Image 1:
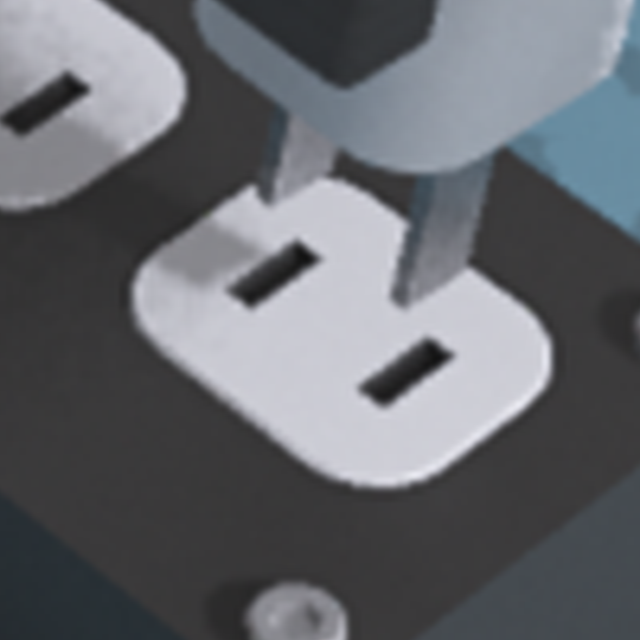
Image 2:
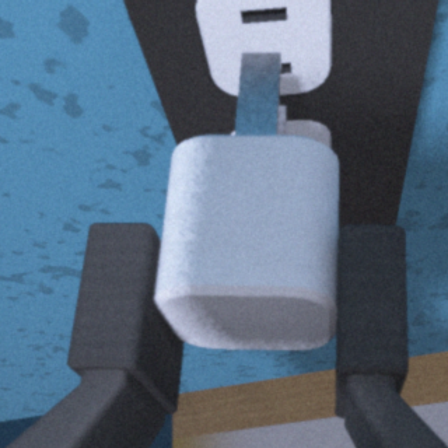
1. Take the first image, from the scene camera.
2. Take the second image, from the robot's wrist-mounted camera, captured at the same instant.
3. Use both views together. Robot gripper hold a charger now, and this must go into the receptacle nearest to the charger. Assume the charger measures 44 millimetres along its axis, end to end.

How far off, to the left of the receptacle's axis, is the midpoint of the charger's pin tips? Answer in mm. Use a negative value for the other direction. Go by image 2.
0.7

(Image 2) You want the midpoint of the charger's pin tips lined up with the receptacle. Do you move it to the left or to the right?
Right

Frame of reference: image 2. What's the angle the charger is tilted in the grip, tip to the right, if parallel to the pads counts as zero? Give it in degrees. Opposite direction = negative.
0

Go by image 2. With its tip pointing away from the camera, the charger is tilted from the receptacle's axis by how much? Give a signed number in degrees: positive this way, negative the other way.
1

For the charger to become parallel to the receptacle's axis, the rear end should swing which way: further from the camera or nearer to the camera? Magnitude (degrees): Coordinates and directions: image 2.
1° further

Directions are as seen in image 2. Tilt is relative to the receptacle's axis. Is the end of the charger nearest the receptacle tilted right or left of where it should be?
right
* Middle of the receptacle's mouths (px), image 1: (339, 322)
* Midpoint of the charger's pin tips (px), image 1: (358, 239)
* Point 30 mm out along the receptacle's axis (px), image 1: (374, 19)
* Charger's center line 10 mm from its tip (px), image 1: (382, 134)
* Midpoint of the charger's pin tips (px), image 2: (265, 82)
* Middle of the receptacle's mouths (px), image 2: (267, 43)
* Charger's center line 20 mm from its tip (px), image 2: (258, 182)
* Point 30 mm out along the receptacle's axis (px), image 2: (276, 194)
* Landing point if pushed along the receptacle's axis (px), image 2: (263, 43)
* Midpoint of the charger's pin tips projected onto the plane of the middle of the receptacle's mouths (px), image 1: (348, 319)

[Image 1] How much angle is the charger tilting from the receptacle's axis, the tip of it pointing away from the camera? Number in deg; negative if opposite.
-3

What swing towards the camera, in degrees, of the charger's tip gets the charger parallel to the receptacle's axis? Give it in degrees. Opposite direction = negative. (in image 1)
-3

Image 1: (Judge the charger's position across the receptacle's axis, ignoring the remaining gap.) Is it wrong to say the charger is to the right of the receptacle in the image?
No

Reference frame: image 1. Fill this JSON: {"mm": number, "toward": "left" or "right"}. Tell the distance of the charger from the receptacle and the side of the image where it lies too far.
{"mm": 0.6, "toward": "right"}
